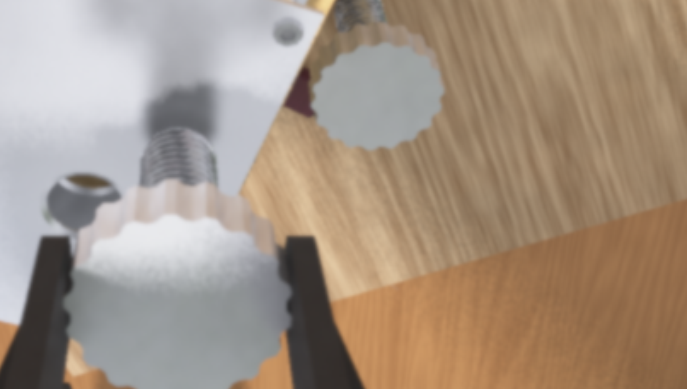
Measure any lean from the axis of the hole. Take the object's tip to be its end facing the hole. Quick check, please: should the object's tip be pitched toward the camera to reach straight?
Yes

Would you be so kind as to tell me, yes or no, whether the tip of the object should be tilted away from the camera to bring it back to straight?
No

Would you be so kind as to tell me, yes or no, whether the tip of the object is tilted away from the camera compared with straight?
Yes

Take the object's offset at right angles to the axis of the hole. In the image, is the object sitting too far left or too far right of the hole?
Right

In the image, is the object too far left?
No

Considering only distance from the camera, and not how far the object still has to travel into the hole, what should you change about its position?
Move it farther from the camera

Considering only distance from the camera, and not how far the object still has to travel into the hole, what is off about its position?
It is too close to the camera

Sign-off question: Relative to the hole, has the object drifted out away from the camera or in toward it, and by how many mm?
In toward the camera, 20 mm
